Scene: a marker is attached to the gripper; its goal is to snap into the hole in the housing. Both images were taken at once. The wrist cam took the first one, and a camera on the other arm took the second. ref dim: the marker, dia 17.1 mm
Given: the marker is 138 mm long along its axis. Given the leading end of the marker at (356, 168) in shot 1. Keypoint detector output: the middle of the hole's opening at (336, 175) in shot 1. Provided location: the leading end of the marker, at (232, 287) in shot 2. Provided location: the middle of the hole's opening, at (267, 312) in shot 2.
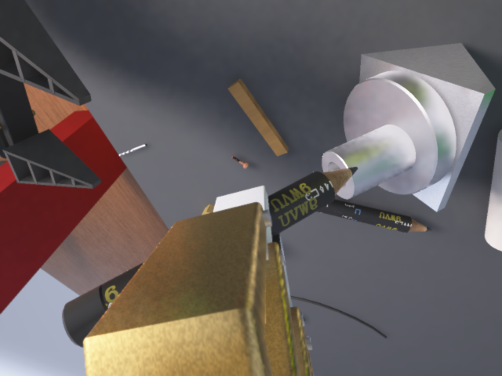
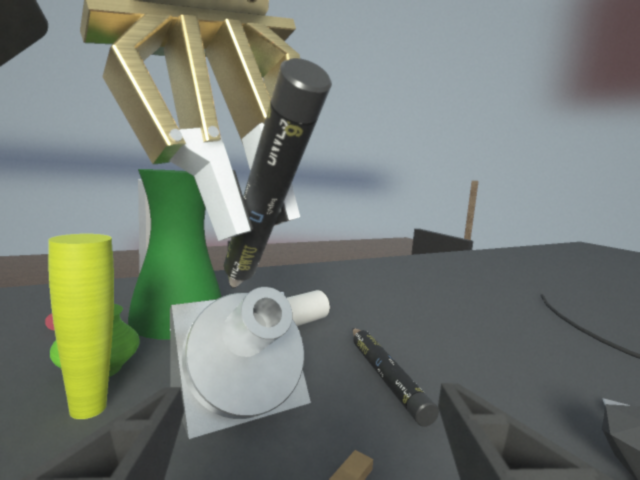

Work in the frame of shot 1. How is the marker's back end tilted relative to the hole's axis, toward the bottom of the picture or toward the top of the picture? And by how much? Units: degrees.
3 deg down
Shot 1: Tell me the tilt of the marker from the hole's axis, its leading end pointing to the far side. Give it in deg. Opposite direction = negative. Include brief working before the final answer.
If it were straight, the marker would be seen about 60° from end-on
It's seen about 51° from end-on
Its back end leans 60 - 51 = 9° to the near side, so its leading end points to the far side
=> 9
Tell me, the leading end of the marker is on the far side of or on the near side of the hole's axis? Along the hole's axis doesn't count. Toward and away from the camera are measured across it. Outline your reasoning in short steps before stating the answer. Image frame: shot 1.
Shot 1: leading end at (356, 168), hole at (336, 175)
Shot 2: leading end at (232, 287), hole at (267, 312)
Let g be the gap along the axis, d the offset away from shot 1's camera, and s the offset downward in shot 1
s ≈ 0.9 mm
In shot 1 it looks -10.6 mm out along the axis: 0.9 g + 0.44 d = -10.6
In shot 2 it looks -24.0 mm across the axis (down is positive): 0.96 d - 0.29 s = -24.0
Solving: g = 0.3 mm, d = -24.7 mm
=> near side
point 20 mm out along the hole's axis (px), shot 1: (307, 188)
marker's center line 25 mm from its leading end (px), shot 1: (319, 189)
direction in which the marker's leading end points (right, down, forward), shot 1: [0.85, -0.43, 0.31]
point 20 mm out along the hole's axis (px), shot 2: (280, 300)
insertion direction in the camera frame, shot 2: [-0.45, 0.46, 0.76]
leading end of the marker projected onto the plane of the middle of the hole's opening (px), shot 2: (232, 288)
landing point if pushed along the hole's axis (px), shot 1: (357, 167)
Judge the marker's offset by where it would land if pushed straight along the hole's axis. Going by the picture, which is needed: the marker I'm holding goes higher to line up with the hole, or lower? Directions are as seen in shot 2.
lower
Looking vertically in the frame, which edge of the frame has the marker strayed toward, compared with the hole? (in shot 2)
The top edge
